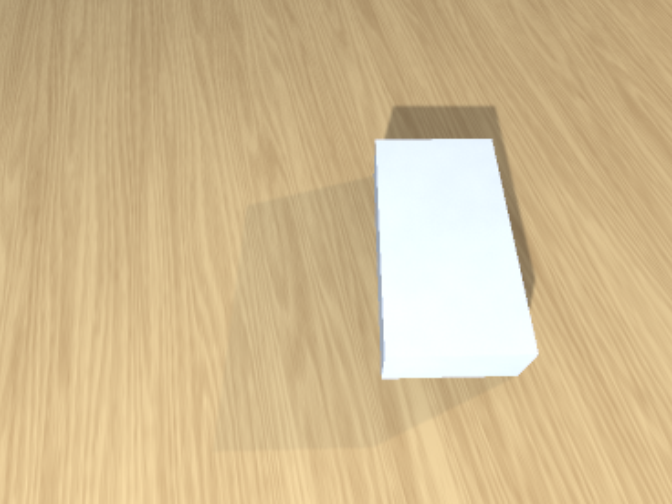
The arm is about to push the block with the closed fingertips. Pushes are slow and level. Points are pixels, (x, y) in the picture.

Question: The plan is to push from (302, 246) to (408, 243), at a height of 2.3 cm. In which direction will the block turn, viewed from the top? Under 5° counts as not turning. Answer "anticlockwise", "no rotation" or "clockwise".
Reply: no rotation
